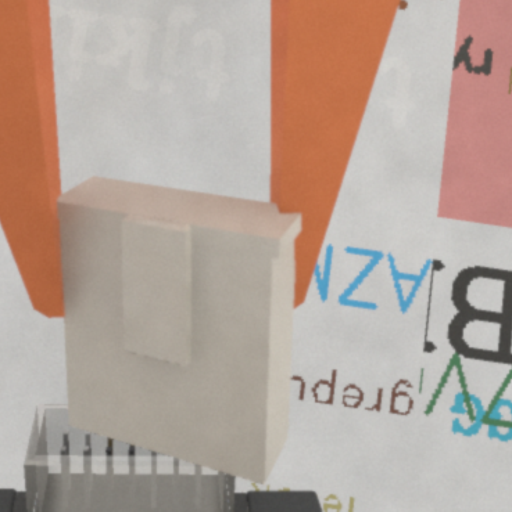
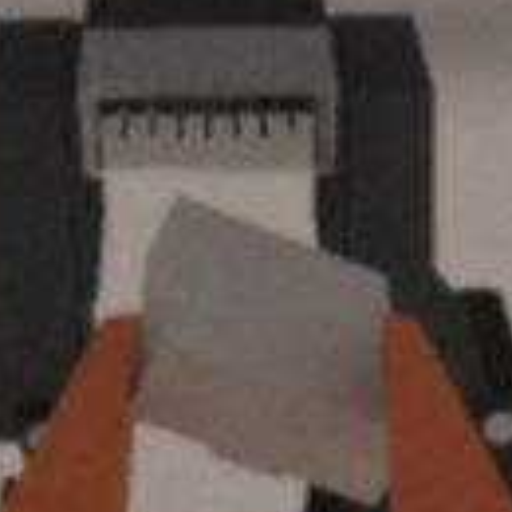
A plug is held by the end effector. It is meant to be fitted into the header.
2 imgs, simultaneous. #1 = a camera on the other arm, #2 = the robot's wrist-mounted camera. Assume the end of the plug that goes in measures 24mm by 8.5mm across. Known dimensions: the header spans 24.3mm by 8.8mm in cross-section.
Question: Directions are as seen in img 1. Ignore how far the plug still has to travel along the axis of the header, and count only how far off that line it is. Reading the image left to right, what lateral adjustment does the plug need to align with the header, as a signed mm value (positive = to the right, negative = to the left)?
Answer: -6 mm
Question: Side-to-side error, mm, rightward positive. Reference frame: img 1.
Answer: 6 mm
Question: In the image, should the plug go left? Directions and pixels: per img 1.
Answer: Yes
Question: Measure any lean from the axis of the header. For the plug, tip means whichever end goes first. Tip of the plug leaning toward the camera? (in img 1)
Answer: Yes
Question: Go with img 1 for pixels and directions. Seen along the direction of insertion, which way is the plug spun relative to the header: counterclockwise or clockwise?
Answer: It's spun clockwise.
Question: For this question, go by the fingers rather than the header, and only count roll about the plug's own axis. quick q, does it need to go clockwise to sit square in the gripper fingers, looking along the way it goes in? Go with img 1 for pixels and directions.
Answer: no
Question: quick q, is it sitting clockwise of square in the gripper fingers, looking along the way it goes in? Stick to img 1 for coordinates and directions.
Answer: yes
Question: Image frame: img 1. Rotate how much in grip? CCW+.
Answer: +25°
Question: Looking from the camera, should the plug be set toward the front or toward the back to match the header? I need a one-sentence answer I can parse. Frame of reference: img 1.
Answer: It should be set toward the back.
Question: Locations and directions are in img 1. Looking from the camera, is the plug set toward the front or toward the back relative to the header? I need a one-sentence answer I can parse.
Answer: It is set toward the front.
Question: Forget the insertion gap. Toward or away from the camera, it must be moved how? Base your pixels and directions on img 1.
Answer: Away from the camera
